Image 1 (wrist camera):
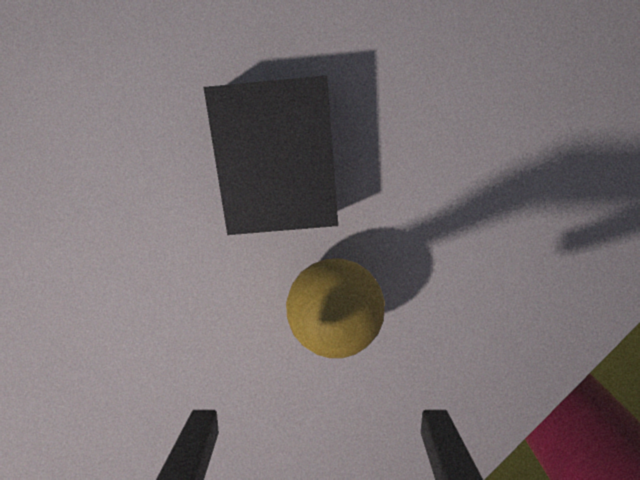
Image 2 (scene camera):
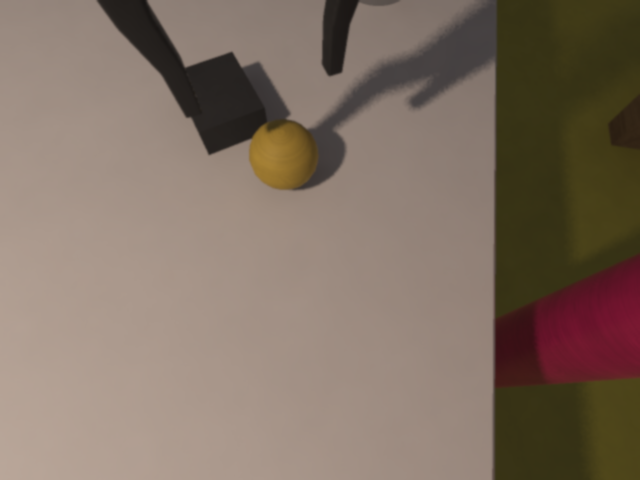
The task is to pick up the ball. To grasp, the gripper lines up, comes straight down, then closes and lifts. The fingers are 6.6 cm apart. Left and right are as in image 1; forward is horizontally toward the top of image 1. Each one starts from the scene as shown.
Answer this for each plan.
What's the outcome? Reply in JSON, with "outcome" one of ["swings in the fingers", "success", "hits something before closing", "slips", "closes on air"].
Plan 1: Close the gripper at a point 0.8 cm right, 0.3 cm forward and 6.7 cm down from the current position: {"outcome": "success"}
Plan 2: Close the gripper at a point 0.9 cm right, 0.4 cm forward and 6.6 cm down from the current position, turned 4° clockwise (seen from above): {"outcome": "success"}
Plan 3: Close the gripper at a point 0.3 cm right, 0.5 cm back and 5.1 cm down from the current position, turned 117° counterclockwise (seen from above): {"outcome": "slips"}
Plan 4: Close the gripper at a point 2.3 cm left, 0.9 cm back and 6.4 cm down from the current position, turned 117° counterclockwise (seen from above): {"outcome": "closes on air"}
